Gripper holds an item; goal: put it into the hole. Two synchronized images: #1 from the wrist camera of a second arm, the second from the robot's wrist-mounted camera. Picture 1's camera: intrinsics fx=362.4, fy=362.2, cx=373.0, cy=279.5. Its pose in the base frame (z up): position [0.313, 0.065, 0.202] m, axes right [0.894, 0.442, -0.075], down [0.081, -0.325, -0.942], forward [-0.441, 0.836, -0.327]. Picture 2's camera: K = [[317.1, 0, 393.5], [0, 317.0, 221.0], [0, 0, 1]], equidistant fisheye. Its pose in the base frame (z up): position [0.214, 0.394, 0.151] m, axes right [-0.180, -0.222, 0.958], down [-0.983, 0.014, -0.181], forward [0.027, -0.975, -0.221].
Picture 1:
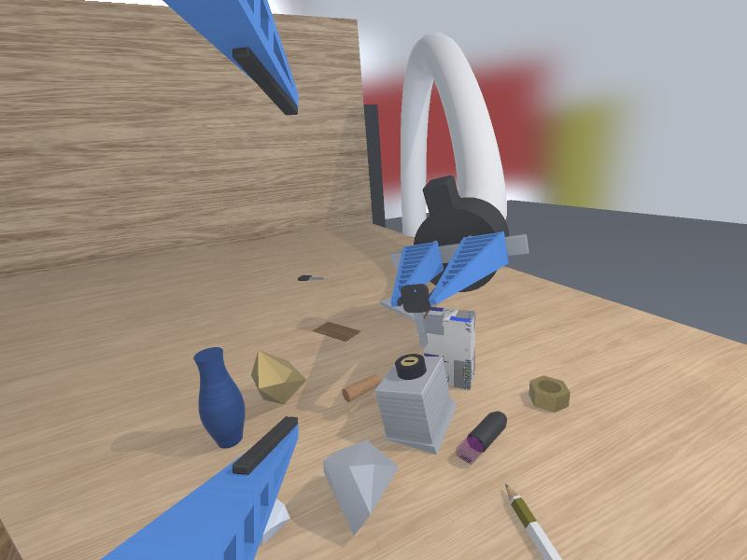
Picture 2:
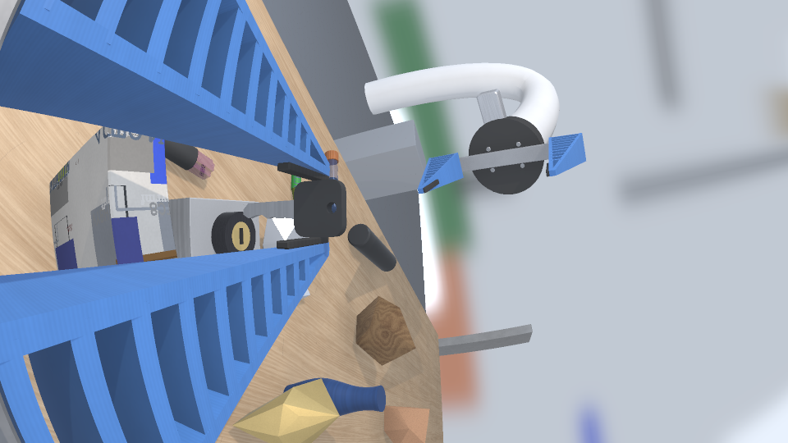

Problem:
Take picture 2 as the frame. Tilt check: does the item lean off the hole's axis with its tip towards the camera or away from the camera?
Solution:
Away

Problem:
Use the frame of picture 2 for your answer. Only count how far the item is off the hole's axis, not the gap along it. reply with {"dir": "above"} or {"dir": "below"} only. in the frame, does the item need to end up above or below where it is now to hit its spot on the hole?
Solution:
{"dir": "below"}

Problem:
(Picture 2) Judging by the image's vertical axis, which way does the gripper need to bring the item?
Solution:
Down
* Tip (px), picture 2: (245, 212)
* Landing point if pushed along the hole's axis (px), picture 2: (231, 212)
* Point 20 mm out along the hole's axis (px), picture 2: (276, 236)
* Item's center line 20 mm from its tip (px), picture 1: (419, 321)

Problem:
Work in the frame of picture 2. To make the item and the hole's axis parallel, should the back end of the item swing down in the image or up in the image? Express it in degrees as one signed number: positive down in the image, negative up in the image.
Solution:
-0.1
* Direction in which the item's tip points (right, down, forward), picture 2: [-0.95, 0.02, 0.31]
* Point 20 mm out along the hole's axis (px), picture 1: (404, 336)
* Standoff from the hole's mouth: 8.3 mm
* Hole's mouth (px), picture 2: (241, 236)
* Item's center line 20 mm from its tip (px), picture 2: (281, 210)
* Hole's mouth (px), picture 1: (409, 361)
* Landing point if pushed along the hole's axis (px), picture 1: (425, 357)
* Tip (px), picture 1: (423, 347)

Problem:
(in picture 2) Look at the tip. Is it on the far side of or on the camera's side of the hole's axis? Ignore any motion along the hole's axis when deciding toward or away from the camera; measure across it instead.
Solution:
Camera's side

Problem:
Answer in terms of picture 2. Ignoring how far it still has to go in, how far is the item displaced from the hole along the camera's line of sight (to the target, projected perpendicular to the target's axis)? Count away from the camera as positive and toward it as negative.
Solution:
-6.6 mm
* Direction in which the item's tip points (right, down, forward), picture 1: [0.18, 0.97, 0.17]

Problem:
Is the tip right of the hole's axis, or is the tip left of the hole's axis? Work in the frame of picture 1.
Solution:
Right

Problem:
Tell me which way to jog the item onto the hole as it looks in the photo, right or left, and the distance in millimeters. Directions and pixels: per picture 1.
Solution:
Left, 12.3 millimeters
